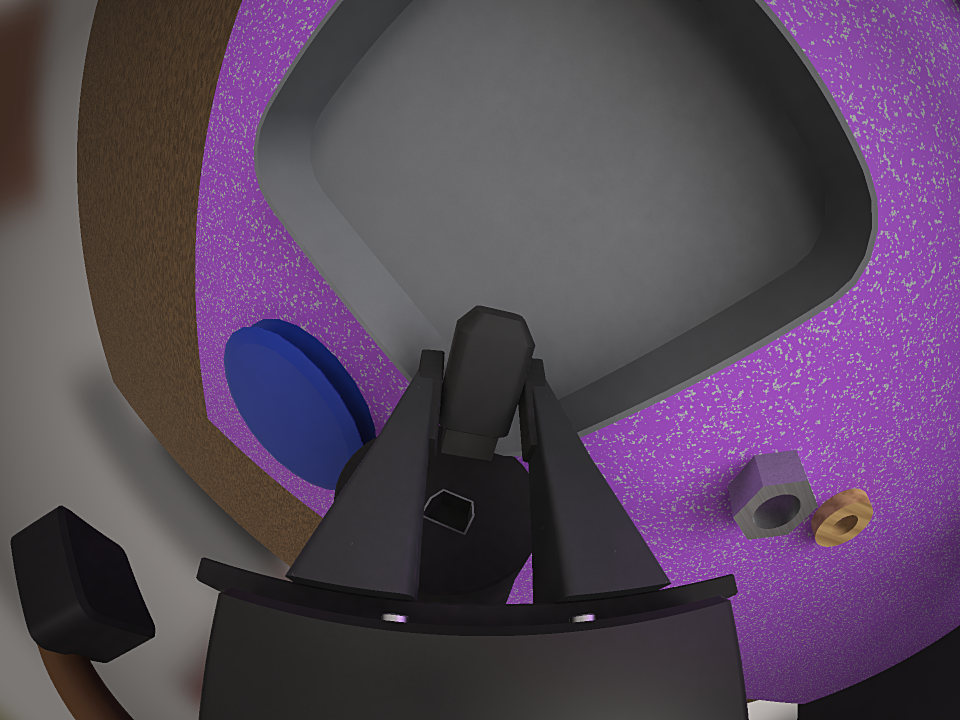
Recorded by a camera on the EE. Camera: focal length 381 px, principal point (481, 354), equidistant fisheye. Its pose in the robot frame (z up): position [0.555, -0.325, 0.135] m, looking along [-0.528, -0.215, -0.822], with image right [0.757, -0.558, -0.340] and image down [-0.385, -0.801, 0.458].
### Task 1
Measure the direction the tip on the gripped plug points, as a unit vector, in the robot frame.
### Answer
[-0.69, -0.67, 0.26]
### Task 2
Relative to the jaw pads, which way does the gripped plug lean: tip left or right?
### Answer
left
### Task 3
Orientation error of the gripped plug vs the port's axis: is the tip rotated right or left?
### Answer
left
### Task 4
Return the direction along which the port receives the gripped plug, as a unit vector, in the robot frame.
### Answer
[-0.73, -0.68, 0.00]
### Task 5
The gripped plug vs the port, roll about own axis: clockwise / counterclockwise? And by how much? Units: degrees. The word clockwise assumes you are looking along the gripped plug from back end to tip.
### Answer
counterclockwise, 22°
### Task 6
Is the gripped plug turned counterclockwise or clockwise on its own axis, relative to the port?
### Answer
counterclockwise
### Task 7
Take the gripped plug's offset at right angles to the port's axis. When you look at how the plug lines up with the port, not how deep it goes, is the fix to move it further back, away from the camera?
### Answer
No
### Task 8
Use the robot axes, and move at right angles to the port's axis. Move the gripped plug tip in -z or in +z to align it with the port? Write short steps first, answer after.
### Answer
Move right ≈ -0.5 mm, along [0.66, -0.71, -0.23]
Move away from the camera ≈ -7.0 mm, along [-0.16, 0.17, -0.97]
z: -0.5 × -0.23 + -7.0 × -0.97 = 6.9 mm
=> +z
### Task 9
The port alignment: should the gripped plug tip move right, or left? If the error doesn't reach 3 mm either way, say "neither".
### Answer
neither
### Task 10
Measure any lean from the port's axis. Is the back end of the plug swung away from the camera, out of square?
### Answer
Yes
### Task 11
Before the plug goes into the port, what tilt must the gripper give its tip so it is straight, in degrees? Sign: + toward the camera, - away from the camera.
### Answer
-15°
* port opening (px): (450, 509)
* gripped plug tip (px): (465, 446)
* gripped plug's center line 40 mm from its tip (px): (495, 332)
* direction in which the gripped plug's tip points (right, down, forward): [-0.24, 0.93, 0.30]
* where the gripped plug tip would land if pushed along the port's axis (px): (454, 495)
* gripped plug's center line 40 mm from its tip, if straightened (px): (487, 344)
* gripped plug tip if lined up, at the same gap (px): (460, 461)
